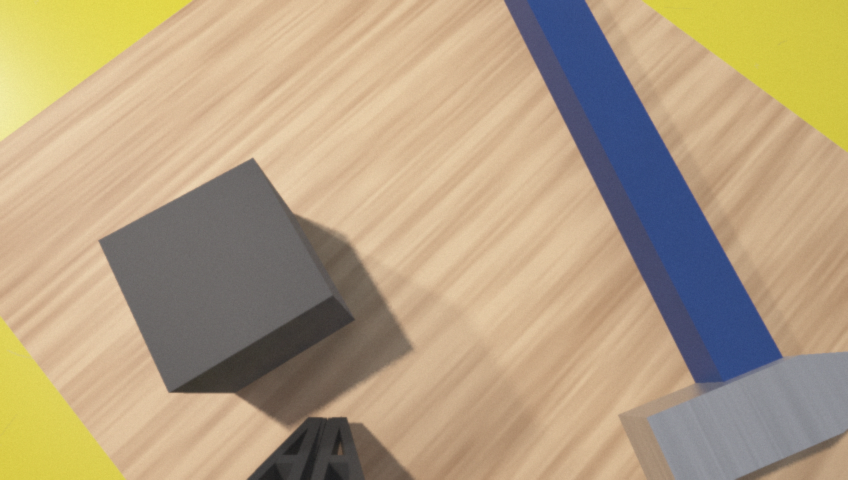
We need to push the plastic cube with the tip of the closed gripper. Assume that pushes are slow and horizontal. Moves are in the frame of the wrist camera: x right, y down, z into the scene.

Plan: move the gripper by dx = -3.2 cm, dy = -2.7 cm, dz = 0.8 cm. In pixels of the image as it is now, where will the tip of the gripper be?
(238, 333)

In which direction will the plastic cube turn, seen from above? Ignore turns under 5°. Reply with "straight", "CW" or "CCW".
CW
